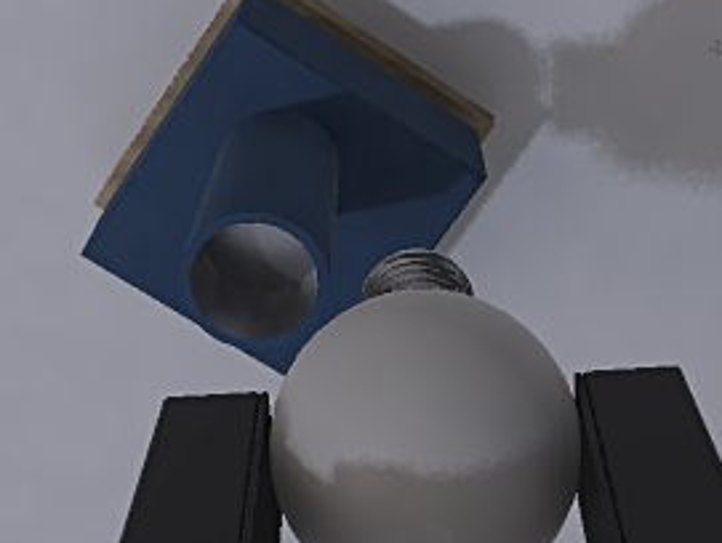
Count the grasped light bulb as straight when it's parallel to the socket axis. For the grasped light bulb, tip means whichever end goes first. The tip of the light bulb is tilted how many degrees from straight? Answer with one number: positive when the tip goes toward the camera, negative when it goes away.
+2°
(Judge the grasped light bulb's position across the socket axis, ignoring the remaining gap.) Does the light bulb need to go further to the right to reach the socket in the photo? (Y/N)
N
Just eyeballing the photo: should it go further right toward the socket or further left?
It should go further left.
